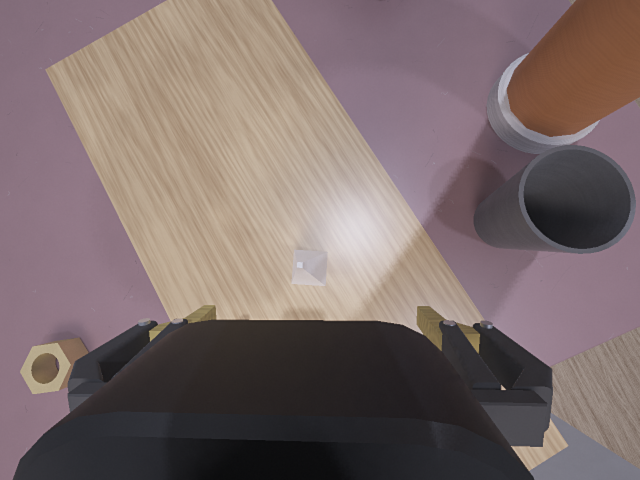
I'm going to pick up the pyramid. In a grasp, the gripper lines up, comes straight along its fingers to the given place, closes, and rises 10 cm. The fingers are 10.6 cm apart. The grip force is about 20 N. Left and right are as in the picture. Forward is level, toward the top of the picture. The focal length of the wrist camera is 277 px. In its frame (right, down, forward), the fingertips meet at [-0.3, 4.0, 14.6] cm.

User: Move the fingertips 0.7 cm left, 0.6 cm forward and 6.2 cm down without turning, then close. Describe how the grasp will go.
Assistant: The fingers miss it, and close on air.

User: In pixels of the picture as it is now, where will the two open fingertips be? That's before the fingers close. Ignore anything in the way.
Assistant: [241, 294] and [381, 295]

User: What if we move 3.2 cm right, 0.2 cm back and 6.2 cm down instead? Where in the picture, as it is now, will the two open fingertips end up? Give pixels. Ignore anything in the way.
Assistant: [292, 305] and [435, 305]

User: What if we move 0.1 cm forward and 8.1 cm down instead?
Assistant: [257, 299] and [386, 300]

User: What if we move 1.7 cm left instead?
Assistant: [185, 314] and [383, 315]

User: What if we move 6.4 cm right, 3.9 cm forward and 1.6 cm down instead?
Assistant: [335, 245] and [517, 244]
